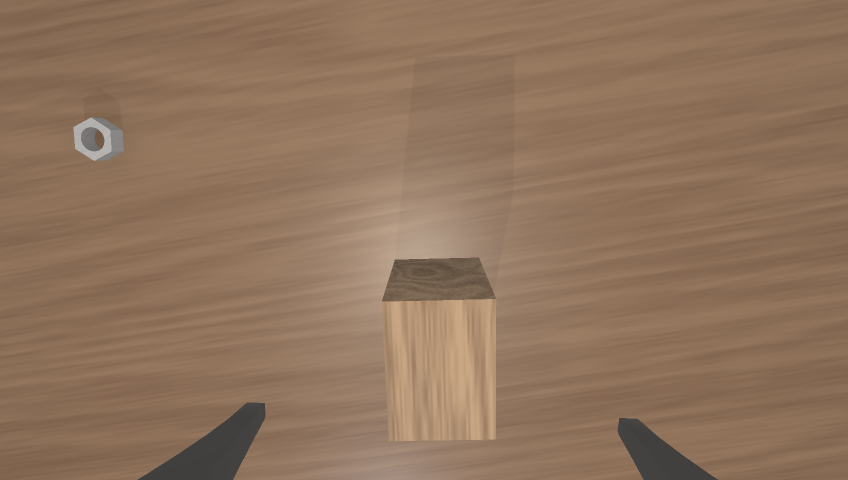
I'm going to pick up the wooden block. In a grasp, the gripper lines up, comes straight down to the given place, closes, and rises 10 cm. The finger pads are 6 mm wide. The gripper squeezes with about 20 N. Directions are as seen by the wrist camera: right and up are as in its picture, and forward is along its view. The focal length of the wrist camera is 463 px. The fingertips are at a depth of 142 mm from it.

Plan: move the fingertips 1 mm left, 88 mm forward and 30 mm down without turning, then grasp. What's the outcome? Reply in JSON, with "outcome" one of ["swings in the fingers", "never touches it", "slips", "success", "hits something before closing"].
{"outcome": "success"}
